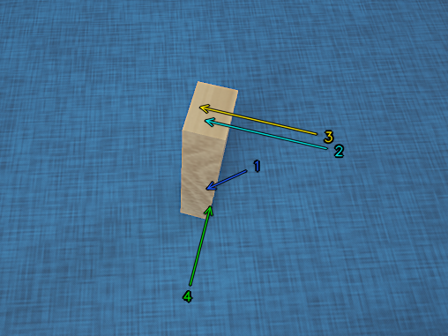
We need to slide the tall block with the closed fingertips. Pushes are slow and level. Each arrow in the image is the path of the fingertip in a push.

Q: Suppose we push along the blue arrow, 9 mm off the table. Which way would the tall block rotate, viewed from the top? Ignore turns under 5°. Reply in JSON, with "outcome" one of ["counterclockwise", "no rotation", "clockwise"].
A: {"outcome": "counterclockwise"}
